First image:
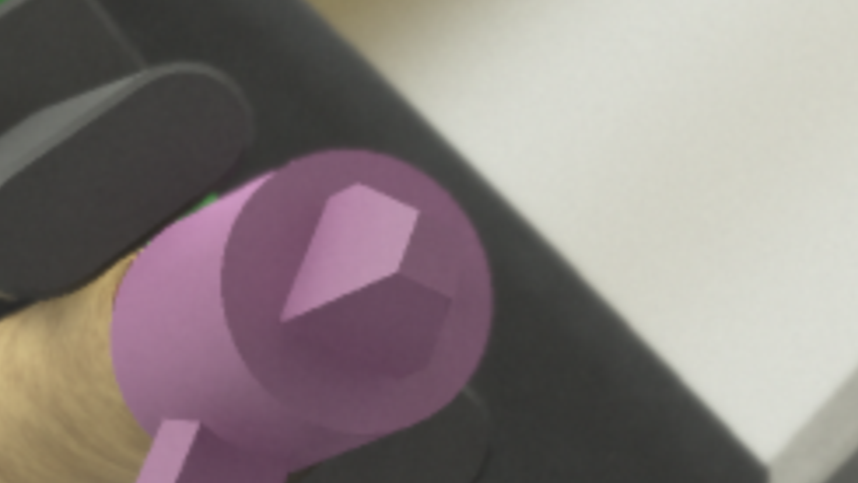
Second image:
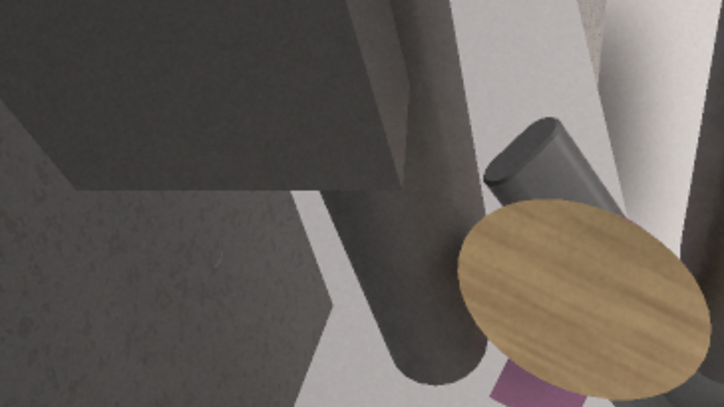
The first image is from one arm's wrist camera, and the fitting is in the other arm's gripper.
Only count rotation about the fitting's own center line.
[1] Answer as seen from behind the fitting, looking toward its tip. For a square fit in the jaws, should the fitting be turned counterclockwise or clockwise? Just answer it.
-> counterclockwise

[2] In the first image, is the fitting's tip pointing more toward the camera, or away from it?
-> toward

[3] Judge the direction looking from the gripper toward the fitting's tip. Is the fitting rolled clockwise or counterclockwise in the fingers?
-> clockwise
